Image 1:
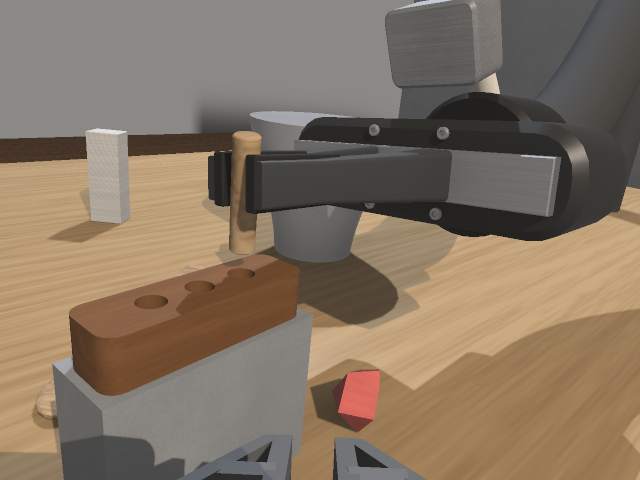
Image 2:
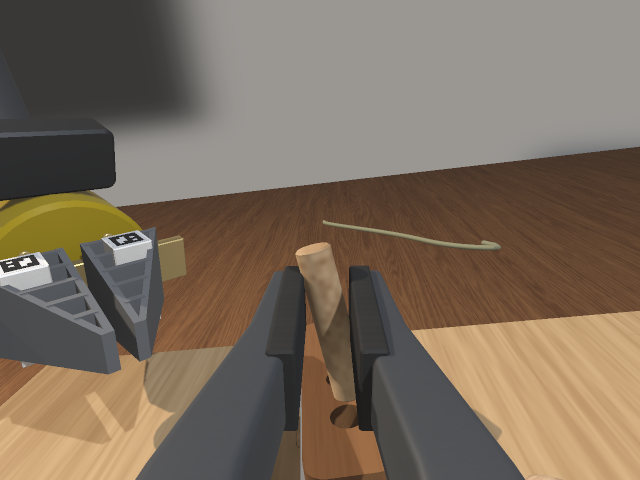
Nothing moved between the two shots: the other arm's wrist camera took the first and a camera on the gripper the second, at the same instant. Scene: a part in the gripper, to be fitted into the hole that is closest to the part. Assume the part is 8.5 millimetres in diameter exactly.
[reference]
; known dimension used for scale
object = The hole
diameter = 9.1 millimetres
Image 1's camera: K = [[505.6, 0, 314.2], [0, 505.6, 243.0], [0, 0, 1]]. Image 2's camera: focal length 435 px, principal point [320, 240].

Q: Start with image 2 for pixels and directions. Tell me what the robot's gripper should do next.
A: Tilt the part's top 7 deg right and 6 deg towards the camera, pivoting on its tip. Shift the part 2 mm left and 1 mm away from the camera. Then guide it straight in.
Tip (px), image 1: [241, 249]
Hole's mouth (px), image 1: [241, 273]
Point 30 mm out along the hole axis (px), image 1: [244, 184]
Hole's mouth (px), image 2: [347, 416]
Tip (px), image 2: [350, 392]
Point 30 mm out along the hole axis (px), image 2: [334, 311]
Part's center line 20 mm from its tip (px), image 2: [331, 319]
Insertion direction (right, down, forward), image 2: [0.12, 0.95, 0.29]
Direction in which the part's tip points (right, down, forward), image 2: [0.25, 0.95, 0.19]
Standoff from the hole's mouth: 8 mm
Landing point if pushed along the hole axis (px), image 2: [353, 418]
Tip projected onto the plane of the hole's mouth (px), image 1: [241, 271]
